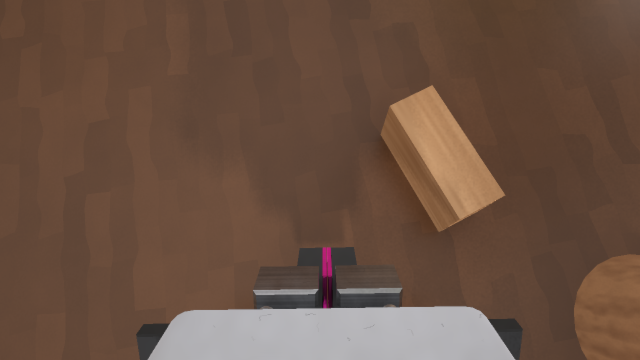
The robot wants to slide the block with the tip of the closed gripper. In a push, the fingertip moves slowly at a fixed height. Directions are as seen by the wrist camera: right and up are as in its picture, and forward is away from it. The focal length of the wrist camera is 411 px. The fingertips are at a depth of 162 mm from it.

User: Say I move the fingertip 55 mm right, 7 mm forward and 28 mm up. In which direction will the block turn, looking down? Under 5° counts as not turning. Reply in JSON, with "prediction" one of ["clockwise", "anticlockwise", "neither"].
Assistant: {"prediction": "anticlockwise"}
